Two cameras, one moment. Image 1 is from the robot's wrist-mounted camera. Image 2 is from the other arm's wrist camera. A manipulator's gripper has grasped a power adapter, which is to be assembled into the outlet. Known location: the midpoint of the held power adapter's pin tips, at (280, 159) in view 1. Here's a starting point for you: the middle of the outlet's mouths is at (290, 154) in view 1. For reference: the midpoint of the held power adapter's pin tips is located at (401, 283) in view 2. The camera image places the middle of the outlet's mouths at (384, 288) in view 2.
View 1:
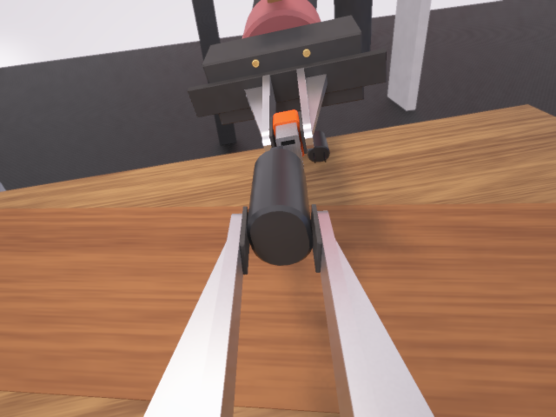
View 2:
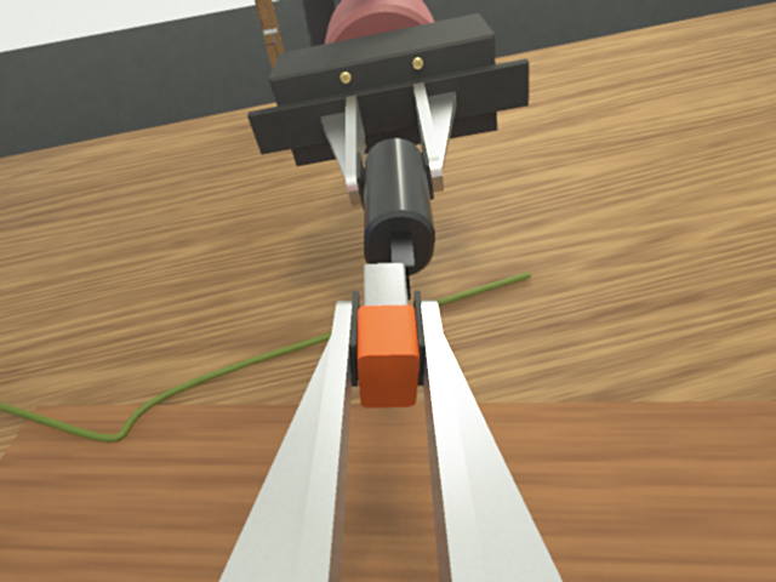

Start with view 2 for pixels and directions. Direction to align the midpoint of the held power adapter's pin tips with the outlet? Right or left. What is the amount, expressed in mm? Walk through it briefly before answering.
Tip at (401, 283), outlet at (384, 288)
Gap along the axis ≈ 2.3 mm
Pushed straight in, it lands at (402, 289)
Its miss has a component of 17.8 px right
Scale that way ≈ 3.48 px/mm
Offset = 17.8 / 3.48 = 5.1 mm
So: left, 5.1 mm
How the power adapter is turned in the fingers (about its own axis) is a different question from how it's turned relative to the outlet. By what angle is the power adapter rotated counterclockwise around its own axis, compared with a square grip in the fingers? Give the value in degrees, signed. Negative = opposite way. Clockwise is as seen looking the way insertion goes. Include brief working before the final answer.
Across its tip, its midline runs from (390, 283) to (412, 283)
Square in the fingers, that would run from (391, 285) to (412, 282)
So it's rolled about 12° counterclockwise
So: 12
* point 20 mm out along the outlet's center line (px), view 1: (291, 173)
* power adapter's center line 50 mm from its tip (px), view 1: (280, 218)
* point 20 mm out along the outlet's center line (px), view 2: (382, 243)
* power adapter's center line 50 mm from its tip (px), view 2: (395, 188)
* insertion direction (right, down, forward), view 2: [0.03, 0.69, -0.72]
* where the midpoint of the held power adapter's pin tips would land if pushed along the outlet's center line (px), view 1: (280, 157)
